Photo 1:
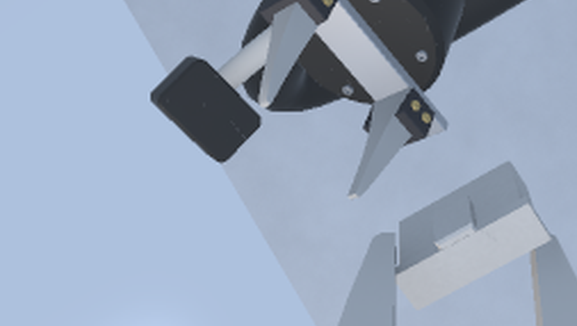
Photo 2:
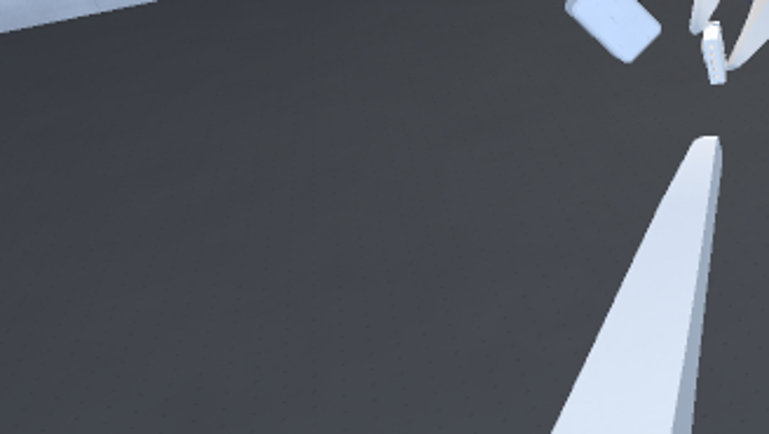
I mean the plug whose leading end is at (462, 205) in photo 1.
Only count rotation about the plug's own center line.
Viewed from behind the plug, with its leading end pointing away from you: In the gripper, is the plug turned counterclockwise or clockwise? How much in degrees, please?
Counterclockwise, 32°
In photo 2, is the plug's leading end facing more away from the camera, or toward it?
Toward
